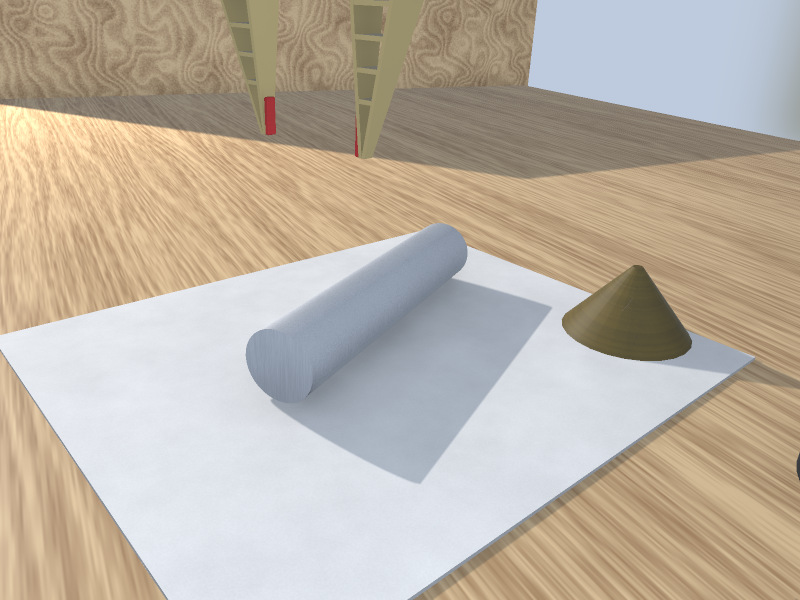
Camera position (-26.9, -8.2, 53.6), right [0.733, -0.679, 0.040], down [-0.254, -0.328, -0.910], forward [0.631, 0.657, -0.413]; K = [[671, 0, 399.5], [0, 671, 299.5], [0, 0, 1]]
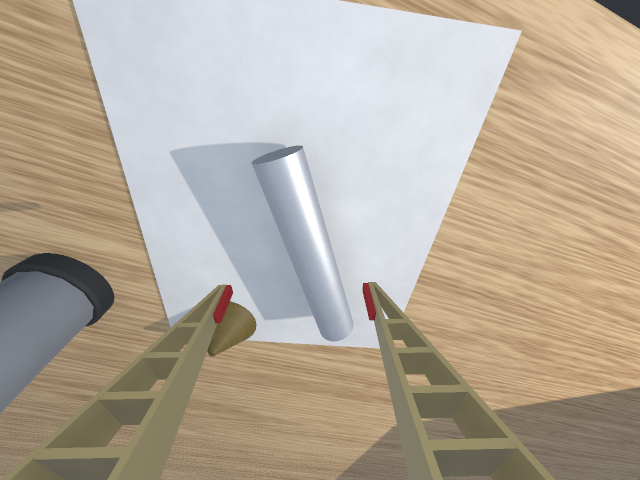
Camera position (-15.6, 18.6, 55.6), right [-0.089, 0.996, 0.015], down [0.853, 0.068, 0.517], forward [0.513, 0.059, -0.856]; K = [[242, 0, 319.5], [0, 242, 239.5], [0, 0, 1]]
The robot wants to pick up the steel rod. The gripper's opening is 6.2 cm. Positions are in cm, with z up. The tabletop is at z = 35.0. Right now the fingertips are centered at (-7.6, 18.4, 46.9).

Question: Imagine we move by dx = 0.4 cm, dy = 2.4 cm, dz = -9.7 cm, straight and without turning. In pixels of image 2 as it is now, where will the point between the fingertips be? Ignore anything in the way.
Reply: (333, 213)

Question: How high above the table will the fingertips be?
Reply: 2.2 cm

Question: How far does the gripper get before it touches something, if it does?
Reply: About 8.2 cm
